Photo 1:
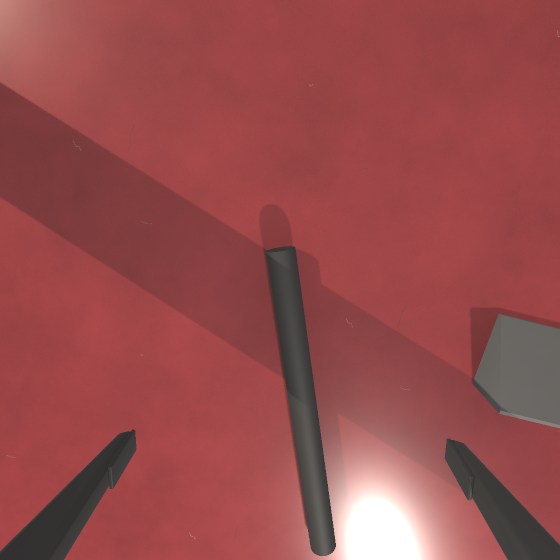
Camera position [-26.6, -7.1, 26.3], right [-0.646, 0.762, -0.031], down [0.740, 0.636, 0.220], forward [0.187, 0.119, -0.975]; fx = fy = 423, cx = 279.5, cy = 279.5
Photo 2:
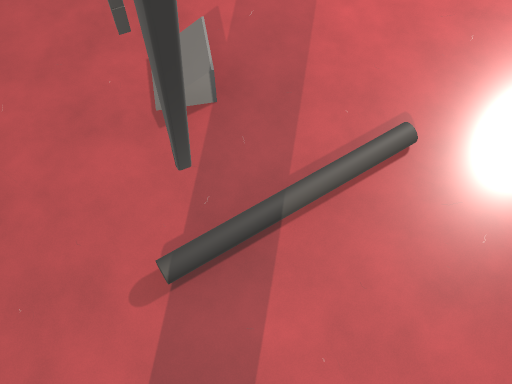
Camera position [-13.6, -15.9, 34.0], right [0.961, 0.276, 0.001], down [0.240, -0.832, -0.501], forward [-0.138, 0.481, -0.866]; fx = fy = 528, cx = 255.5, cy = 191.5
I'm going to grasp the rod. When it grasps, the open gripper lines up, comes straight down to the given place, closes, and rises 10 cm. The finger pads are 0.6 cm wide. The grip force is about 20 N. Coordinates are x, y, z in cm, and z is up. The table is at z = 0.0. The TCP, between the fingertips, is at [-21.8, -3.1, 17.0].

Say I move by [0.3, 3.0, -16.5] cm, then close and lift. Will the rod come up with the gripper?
Yes.

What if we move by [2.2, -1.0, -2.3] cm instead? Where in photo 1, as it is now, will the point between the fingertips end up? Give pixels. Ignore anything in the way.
[218, 427]

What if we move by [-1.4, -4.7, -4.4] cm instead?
[208, 250]

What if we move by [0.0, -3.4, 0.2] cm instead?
[177, 362]

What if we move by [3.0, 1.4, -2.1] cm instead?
[262, 495]
